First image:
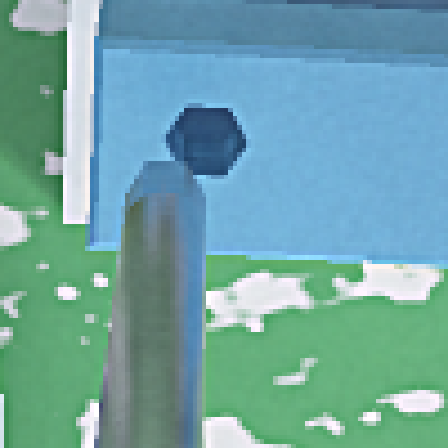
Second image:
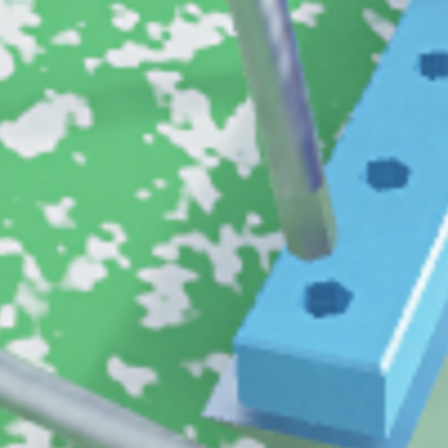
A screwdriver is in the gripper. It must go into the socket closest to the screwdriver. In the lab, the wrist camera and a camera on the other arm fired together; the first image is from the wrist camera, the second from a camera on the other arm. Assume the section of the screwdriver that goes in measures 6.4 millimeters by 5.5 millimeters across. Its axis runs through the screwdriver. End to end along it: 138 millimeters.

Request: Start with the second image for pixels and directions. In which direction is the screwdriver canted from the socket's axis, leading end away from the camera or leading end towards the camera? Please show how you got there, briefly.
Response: If it were straight, the screwdriver would be seen about 49° from end-on
It's seen about 52° from end-on
Its back end leans 52 - 49 = 3° away from the camera, so its leading end points towards the camera
Final answer: Towards

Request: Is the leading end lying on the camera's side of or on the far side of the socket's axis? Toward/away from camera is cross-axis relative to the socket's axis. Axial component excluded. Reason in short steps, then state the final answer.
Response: The second image: leading end at (314, 247), socket at (325, 298)
The first image: leading end at (166, 194), socket at (206, 141)
Let g be the gap along the axis, d the offset away from the second image's camera, and s the offset to the right in the second image
s ≈ -1.0 mm
In the second image it looks 6.1 mm out along the axis: 0.73 g + 0.68 d = 6.1
In the first image it looks -3.1 mm across the axis (right is positive): 0.94 d + 0.34 s = -3.1
Solving: g = 11.1 mm, d = -2.9 mm
Final answer: Camera's side
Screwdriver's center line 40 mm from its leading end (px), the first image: (153, 375)
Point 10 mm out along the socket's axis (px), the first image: (204, 189)
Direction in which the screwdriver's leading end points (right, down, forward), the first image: [0.05, -0.22, 0.97]
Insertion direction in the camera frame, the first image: [0.06, -0.35, 0.94]
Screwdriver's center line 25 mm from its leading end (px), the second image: (274, 72)
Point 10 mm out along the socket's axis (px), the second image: (321, 236)
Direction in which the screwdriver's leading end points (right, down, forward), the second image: [0.32, 0.75, 0.58]
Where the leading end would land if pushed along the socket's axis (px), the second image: (318, 315)
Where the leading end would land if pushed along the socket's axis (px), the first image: (169, 141)
